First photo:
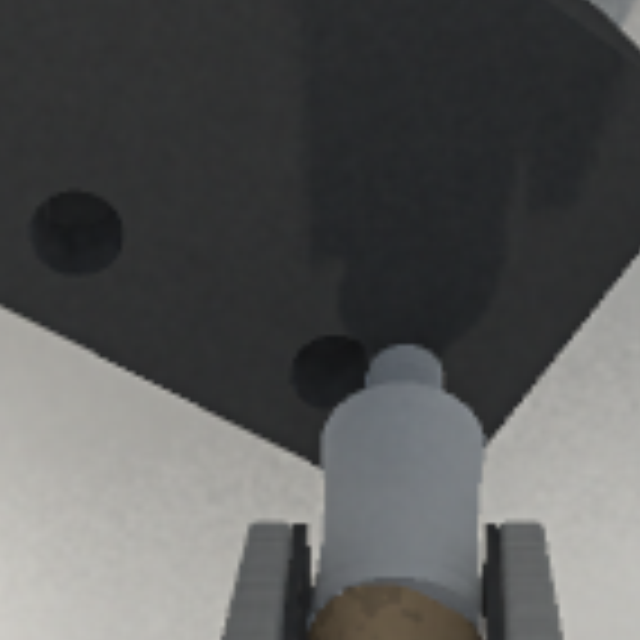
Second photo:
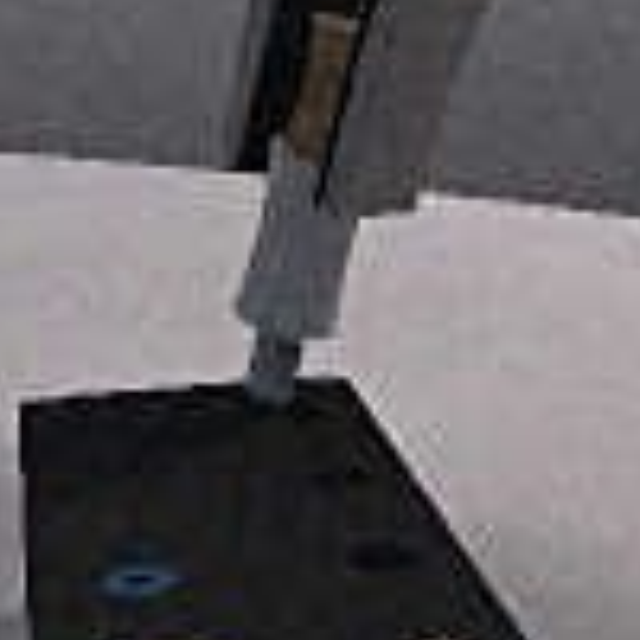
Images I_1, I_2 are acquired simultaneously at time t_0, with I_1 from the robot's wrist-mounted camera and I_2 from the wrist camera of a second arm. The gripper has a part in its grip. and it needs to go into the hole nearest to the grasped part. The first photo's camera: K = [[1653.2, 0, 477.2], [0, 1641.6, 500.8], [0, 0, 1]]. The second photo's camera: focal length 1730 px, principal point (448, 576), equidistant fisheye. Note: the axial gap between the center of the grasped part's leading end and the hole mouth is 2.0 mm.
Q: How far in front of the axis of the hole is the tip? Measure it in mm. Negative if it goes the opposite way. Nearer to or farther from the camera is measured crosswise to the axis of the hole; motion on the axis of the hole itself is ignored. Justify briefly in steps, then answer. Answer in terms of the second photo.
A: The second photo: tip at (267, 394), hole at (302, 414)
The first photo: tip at (405, 373), hole at (332, 372)
Let g be the gap along the axis, d the offset away from the second photo's camera, and s the offset to the right in the second photo
s ≈ -6.0 mm
In the second photo it looks 3.7 mm out along the axis: 0.95 g + 0.3 d = 3.7
In the first photo it looks 2.5 mm out along the axis: 0.49 g + 0.74 d + 0.46 s = 2.5
Solving: g = 2.1 mm, d = 5.7 mm
=> -5.7
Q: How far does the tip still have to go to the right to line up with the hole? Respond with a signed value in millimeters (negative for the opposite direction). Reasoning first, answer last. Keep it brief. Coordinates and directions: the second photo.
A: Tip at (267, 394), hole at (302, 414)
Gap along the axis ≈ 2.0 mm
Pushed straight in, it lands at (268, 405)
Its miss has a component of 34.5 px to the left
Scale that way ≈ 5.77 px/mm
Offset = 34.5 / 5.77 = 6.0 mm
=> 6.0
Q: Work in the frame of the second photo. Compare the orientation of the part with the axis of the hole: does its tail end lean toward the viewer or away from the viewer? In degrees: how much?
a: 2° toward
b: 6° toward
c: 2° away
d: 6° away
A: a
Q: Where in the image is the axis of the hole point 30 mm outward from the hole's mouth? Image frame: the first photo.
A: (376, 510)
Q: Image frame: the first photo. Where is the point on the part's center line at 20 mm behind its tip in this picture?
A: (402, 484)
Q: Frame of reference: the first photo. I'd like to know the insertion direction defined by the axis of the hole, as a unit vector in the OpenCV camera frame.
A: [-0.22, -0.53, 0.82]
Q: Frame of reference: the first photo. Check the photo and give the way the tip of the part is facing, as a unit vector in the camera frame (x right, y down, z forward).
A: [-0.01, -0.66, 0.75]
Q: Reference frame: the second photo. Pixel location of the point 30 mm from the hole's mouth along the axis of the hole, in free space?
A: (298, 243)
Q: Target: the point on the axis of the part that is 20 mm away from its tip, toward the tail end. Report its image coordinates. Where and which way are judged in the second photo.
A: (293, 286)
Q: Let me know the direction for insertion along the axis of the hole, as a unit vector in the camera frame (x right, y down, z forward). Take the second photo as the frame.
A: [0.00, 0.92, 0.39]
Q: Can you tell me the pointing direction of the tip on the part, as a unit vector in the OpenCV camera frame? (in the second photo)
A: [-0.25, 0.88, 0.39]
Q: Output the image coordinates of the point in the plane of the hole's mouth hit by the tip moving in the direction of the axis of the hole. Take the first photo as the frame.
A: (402, 365)
